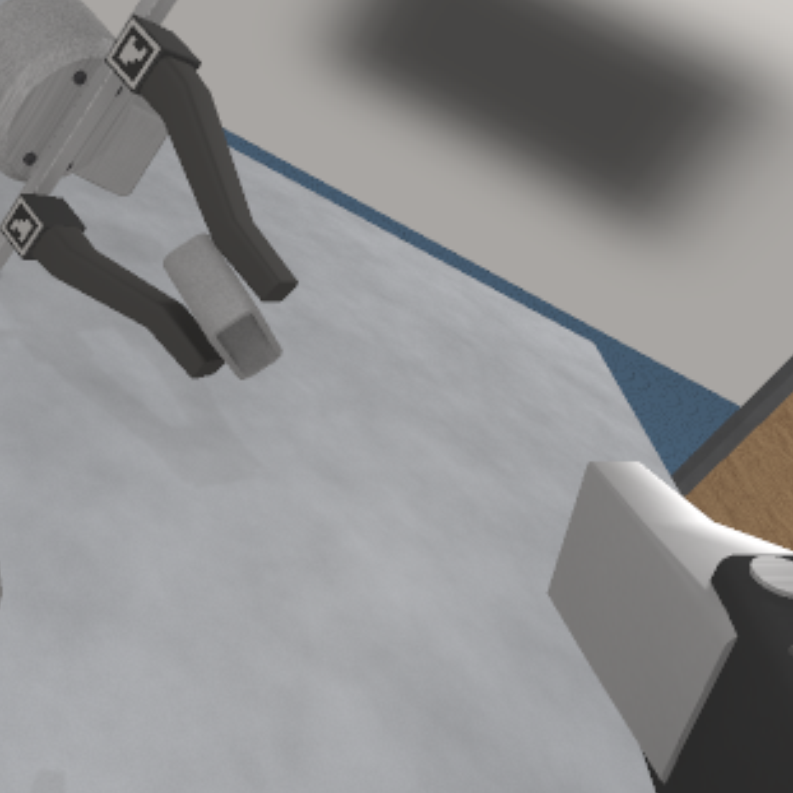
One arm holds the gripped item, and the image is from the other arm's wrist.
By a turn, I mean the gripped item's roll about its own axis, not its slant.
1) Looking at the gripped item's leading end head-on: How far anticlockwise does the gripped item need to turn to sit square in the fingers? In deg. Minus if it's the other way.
27.1
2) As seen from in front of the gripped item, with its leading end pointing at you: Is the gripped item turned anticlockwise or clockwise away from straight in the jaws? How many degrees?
27.1° clockwise
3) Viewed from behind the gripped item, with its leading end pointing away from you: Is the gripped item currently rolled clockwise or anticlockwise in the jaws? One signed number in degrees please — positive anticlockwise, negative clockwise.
27.1
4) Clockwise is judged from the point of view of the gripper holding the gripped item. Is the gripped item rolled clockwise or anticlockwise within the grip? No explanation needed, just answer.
anticlockwise
